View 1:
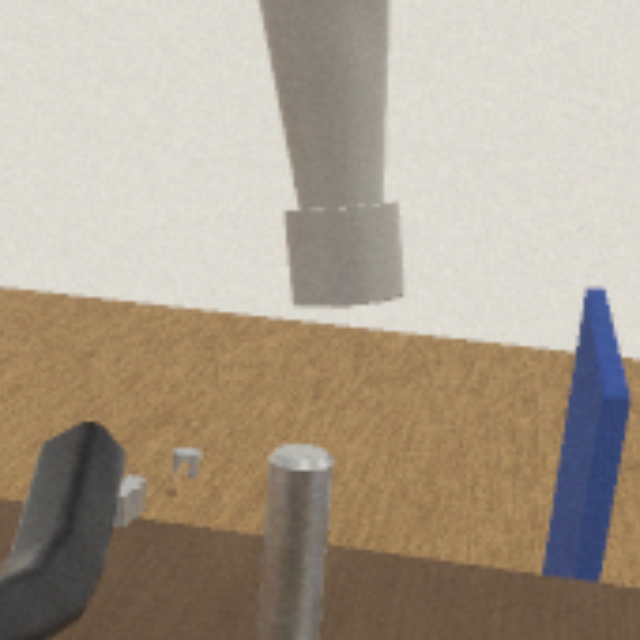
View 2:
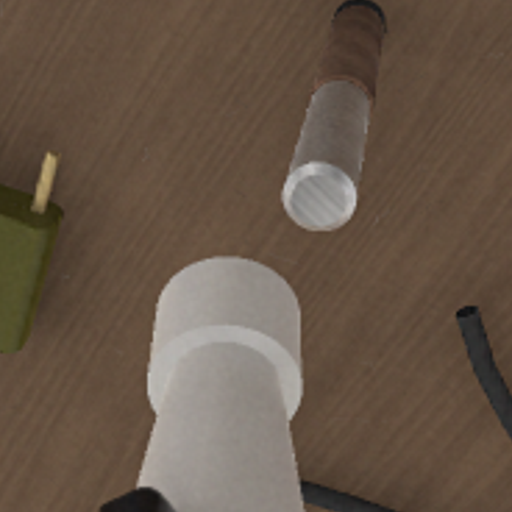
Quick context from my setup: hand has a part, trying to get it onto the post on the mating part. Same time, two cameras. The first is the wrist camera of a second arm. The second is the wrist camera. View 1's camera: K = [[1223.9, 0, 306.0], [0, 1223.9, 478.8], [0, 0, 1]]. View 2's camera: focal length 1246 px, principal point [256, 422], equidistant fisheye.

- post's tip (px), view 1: [302, 451]
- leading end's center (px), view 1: [348, 299]
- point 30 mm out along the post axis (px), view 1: [314, 293]
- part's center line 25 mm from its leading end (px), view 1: [337, 163]
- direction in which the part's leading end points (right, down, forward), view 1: [0.09, 0.96, 0.26]
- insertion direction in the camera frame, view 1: [-0.07, 0.93, 0.35]
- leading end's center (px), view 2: [228, 316]
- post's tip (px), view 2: [318, 200]
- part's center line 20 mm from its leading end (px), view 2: [223, 400]
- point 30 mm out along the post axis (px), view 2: [301, 275]
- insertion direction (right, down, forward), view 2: [0.13, -0.51, 0.85]
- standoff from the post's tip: 26.7 mm
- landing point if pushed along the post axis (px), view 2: [251, 247]
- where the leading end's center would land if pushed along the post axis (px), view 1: [337, 433]
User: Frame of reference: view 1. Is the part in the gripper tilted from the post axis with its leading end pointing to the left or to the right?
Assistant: right
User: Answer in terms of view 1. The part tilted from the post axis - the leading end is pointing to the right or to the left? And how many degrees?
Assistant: 9° right
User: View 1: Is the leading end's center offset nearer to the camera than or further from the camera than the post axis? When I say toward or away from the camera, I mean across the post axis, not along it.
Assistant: further
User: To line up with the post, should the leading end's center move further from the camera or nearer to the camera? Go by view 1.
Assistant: nearer
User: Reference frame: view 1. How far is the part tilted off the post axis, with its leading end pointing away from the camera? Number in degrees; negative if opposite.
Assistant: -5
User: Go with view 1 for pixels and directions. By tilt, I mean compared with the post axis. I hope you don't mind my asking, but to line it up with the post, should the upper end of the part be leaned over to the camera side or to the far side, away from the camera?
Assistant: Camera side
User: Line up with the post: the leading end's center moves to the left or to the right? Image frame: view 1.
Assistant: left
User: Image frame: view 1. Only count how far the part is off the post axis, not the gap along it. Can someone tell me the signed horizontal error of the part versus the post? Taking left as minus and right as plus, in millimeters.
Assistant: +6.4 mm
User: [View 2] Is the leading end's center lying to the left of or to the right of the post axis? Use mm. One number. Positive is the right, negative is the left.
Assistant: -8.6
